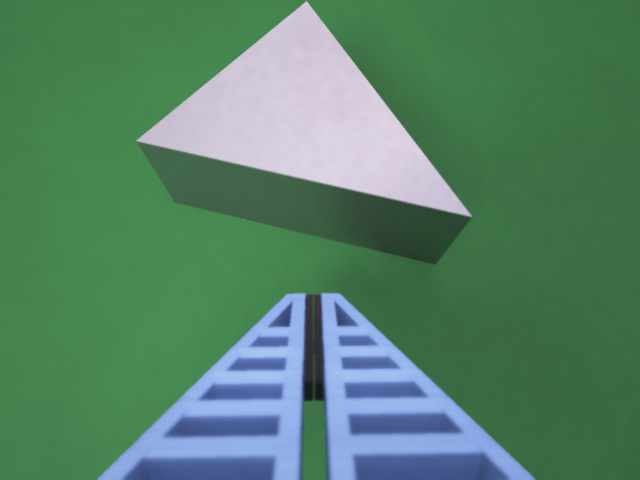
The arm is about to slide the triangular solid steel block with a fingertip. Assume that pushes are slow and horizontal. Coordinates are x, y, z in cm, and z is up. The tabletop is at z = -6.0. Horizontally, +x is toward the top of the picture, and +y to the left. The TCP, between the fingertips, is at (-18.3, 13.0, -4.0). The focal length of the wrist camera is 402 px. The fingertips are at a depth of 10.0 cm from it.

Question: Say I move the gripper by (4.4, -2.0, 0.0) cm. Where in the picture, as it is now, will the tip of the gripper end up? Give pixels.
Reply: (383, 157)

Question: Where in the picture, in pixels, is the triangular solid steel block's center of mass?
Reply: (302, 145)

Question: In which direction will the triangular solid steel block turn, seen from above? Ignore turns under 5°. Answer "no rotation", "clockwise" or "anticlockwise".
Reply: anticlockwise

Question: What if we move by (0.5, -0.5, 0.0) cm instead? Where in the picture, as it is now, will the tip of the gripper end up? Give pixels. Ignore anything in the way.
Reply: (334, 284)

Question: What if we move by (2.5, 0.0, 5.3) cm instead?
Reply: (313, 54)
